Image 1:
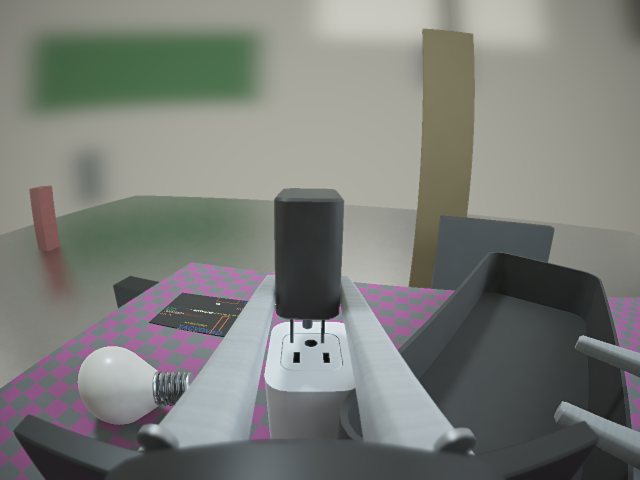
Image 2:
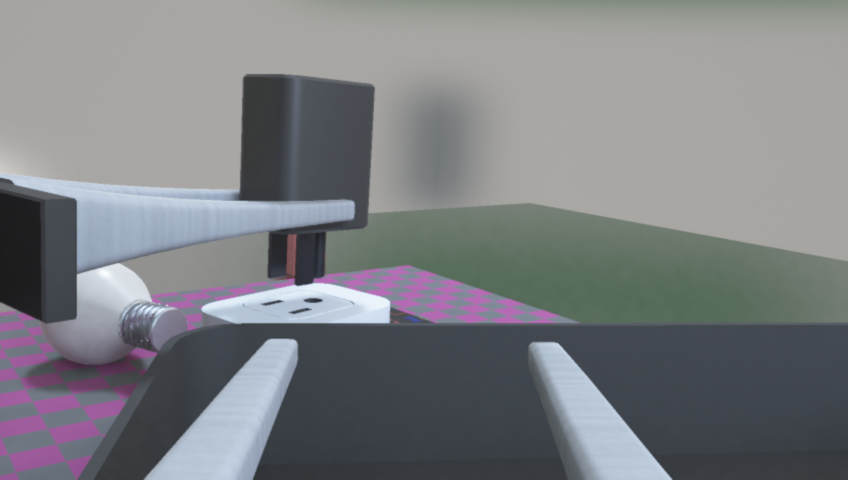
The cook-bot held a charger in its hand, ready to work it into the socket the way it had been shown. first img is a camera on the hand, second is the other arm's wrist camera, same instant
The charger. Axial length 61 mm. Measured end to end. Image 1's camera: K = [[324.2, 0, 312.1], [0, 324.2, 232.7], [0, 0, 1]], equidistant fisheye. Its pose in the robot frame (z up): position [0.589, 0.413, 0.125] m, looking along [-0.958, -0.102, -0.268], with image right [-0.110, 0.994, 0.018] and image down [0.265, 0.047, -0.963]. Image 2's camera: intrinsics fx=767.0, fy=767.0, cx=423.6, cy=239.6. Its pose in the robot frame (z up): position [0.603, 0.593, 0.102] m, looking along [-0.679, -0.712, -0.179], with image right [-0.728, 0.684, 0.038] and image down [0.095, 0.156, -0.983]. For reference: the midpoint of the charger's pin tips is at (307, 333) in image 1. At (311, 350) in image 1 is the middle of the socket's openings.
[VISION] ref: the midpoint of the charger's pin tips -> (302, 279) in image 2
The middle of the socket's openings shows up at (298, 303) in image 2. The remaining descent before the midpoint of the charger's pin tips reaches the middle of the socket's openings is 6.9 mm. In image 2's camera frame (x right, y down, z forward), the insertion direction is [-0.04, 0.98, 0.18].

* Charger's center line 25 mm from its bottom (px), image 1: (308, 281)
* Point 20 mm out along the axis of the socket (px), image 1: (312, 311)
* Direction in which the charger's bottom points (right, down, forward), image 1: [-0.02, 0.97, 0.23]
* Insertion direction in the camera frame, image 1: [-0.02, 0.96, 0.27]
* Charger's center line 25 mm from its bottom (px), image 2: (306, 199)
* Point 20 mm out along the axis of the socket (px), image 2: (299, 240)
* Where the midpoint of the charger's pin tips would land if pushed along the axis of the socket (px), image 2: (302, 300)
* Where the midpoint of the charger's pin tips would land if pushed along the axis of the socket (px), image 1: (307, 346)
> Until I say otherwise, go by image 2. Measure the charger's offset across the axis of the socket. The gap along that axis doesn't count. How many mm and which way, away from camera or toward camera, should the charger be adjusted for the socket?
3 mm toward the camera.
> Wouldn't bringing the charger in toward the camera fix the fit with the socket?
Yes
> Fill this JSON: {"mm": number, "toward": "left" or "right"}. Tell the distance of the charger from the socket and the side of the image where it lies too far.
{"mm": 1, "toward": "right"}
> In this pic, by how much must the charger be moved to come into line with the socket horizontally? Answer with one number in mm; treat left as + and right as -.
+1 mm
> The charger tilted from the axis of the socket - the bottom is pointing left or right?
Left
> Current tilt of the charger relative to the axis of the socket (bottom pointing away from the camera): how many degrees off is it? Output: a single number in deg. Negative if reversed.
-2
